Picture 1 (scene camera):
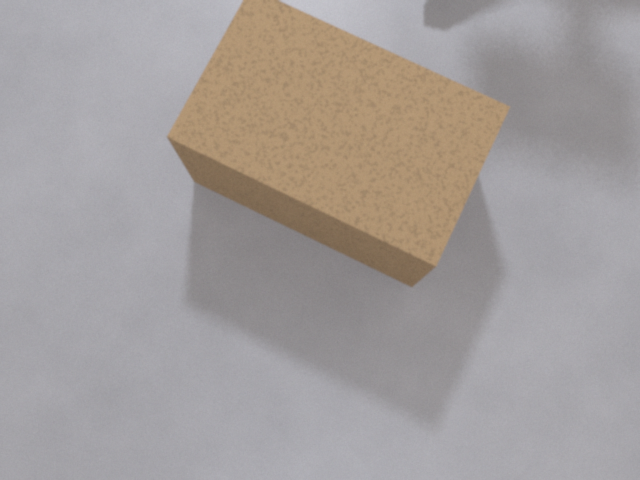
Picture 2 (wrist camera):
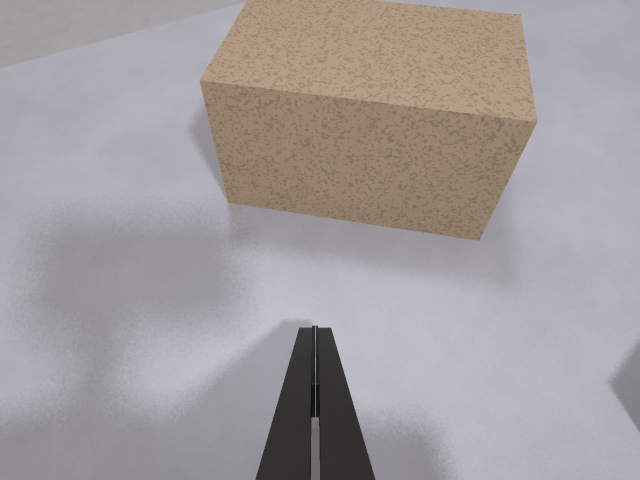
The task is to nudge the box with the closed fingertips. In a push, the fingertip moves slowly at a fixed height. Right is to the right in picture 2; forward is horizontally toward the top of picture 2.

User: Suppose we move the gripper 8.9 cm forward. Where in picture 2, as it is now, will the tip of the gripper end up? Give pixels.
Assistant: [315, 149]

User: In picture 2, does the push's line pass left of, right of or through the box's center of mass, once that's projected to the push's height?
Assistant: Left of it

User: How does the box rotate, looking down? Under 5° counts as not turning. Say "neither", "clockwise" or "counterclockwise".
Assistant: clockwise

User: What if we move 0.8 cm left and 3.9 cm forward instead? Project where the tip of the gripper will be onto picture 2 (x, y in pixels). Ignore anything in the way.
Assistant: [293, 240]
